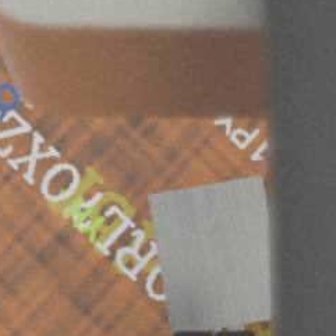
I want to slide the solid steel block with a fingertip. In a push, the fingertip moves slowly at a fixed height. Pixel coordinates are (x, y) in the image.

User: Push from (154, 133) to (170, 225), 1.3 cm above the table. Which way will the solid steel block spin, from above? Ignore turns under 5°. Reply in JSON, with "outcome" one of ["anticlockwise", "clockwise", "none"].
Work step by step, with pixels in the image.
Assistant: In the image, it goes mostly down.
The center of mass is at (214, 254).
The push's line passes left of the center of mass.
Pushing down, left of the center of mass, turns it counterclockwise.
Answer: {"outcome": "anticlockwise"}
